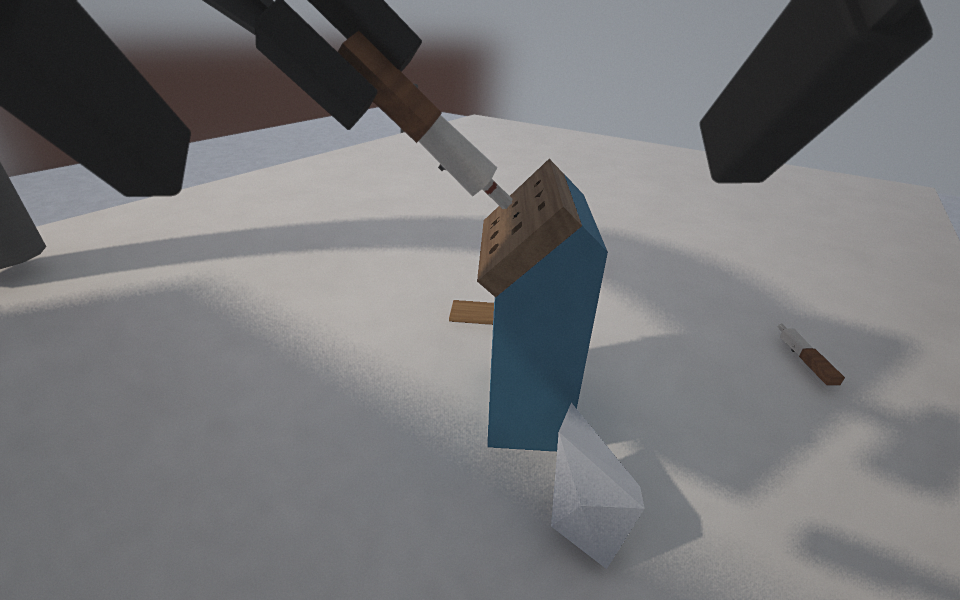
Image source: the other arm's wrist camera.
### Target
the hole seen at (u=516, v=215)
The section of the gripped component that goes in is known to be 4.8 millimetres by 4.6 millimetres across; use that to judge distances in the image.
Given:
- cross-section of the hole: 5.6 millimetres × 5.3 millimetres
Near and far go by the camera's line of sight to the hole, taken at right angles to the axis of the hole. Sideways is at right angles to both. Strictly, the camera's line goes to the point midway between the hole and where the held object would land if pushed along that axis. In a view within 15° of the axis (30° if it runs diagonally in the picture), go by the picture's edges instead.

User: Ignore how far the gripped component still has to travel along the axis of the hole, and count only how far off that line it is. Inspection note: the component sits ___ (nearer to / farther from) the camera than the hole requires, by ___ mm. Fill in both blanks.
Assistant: Nearer to, 79 mm
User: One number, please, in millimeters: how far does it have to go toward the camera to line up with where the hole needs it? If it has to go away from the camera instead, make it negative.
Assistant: -79 mm
